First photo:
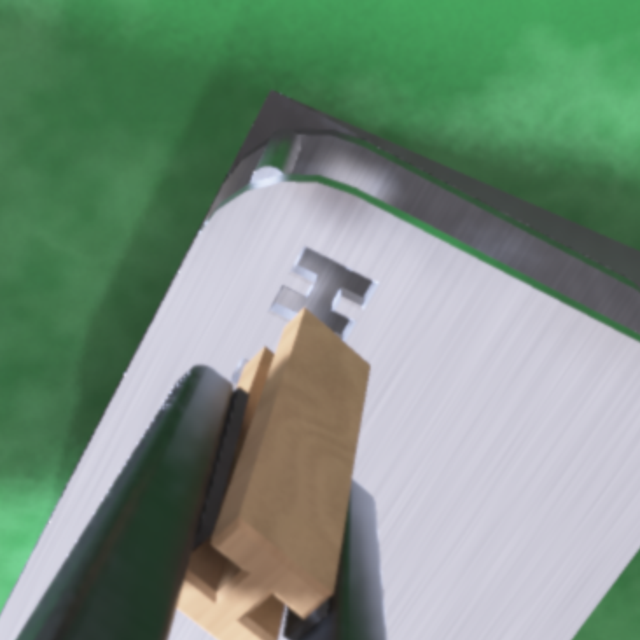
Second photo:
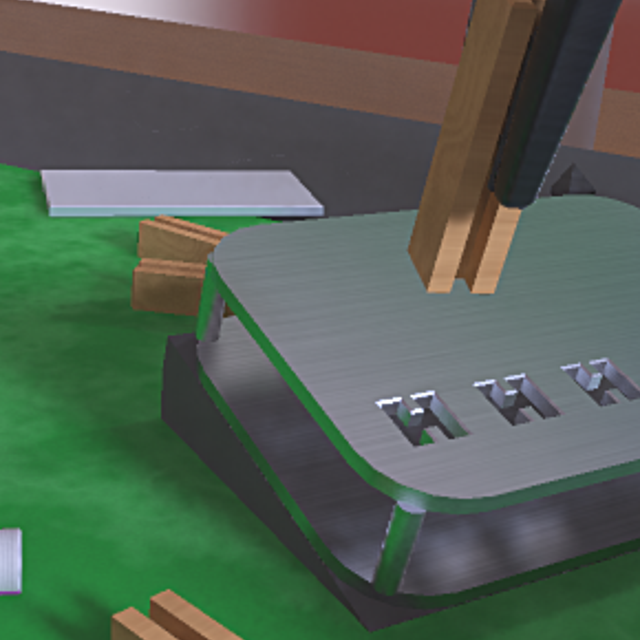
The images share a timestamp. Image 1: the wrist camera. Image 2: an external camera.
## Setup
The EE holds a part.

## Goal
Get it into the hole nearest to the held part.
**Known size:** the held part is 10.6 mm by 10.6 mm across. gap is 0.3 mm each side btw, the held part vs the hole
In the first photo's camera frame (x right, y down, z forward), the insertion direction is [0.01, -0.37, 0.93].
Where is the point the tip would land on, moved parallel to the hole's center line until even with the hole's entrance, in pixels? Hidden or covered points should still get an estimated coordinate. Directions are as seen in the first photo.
(331, 262)
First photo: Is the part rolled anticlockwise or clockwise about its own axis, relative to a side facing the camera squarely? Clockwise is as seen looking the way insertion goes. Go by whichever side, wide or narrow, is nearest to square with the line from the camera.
Clockwise
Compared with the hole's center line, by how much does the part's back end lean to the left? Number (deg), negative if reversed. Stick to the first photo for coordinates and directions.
1.3
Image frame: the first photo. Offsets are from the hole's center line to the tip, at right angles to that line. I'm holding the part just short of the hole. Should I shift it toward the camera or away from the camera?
I should shift it away from the camera.
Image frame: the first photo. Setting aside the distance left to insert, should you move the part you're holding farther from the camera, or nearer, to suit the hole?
Farther
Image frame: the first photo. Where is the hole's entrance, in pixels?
(322, 297)
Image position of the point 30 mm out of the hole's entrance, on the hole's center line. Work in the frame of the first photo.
(299, 403)
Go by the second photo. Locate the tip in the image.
(448, 274)
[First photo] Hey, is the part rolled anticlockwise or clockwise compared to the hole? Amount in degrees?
Clockwise, 15.3°
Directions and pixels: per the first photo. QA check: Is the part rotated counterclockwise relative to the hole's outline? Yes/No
No
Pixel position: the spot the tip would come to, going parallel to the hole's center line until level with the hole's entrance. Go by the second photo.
(401, 429)
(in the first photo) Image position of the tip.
(308, 363)
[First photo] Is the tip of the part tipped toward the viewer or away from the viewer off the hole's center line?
Away
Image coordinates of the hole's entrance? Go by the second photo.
(424, 418)
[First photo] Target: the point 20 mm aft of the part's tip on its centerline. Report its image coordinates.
(284, 448)
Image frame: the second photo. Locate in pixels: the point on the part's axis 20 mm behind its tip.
(484, 158)
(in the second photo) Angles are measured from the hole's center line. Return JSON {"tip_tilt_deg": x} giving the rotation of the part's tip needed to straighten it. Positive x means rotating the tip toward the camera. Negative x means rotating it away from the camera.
{"tip_tilt_deg": 2.3}
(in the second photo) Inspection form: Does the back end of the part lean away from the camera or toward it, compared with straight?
The back end leans 2.3° toward the camera.
